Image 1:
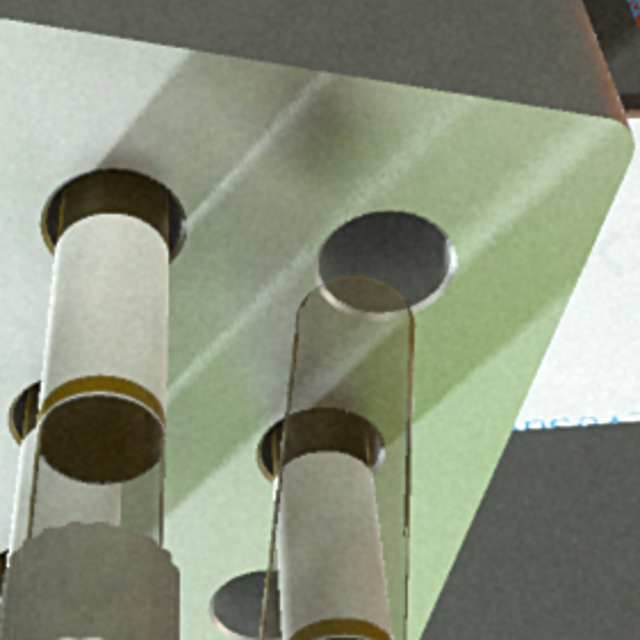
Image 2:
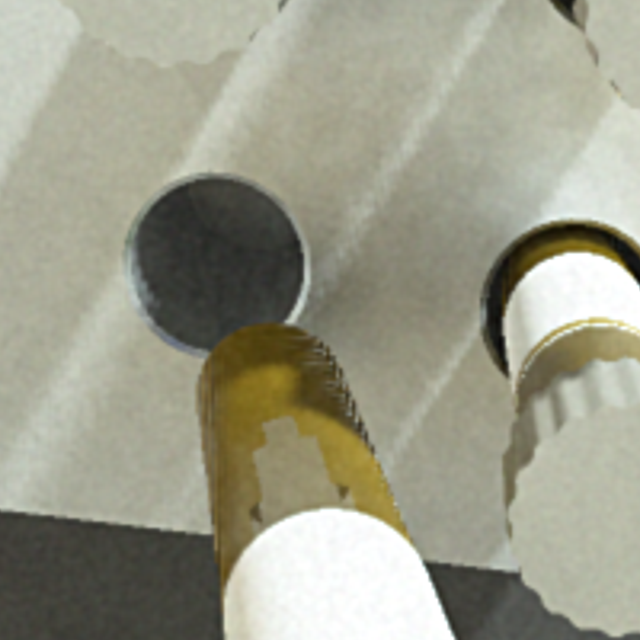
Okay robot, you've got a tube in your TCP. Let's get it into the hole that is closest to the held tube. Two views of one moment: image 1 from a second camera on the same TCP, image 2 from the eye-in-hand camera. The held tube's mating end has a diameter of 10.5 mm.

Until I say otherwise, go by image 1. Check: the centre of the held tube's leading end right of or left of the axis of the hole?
Left
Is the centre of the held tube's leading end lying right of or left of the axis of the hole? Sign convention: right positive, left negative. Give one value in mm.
-3
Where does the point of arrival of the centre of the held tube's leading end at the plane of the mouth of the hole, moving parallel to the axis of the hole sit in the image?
(343, 216)
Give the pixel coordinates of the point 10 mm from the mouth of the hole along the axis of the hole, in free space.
(395, 335)
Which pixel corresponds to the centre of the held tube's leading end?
(355, 317)
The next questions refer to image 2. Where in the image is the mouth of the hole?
(217, 267)
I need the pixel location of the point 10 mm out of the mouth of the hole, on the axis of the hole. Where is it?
(204, 295)
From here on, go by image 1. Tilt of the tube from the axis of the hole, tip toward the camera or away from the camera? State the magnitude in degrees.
Away, 1°
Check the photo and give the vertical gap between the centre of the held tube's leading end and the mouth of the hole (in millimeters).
15 mm
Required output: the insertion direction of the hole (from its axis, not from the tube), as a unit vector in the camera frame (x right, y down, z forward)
[-0.03, -0.62, 0.79]
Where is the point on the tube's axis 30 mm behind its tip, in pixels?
(336, 585)
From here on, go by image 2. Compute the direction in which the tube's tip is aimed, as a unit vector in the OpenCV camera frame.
[-0.13, -0.37, 0.92]
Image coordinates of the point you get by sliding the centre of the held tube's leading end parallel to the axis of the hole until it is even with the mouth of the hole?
(283, 346)
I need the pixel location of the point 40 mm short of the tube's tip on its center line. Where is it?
(317, 569)
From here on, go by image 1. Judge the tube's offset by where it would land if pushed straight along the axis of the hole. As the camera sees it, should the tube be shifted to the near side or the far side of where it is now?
the far side
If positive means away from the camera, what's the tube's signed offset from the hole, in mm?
-7 mm
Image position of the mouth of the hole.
(385, 266)
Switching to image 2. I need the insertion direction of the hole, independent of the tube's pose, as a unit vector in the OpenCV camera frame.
[0.00, -0.39, 0.92]
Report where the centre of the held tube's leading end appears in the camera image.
(270, 393)
